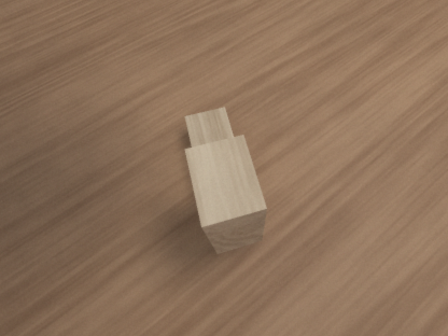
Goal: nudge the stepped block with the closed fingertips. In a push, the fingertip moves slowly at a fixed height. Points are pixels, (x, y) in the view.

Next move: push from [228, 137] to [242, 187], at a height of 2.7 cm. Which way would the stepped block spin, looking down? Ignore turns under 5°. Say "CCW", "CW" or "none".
CW
